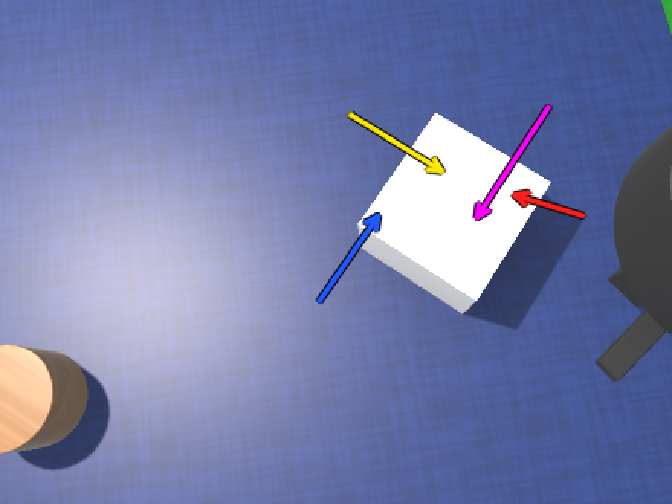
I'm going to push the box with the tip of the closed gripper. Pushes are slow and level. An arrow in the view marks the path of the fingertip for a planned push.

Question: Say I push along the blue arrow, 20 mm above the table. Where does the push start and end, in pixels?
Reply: From (319, 300) to (378, 216)

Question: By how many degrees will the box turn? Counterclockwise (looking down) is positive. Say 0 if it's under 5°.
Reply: -17
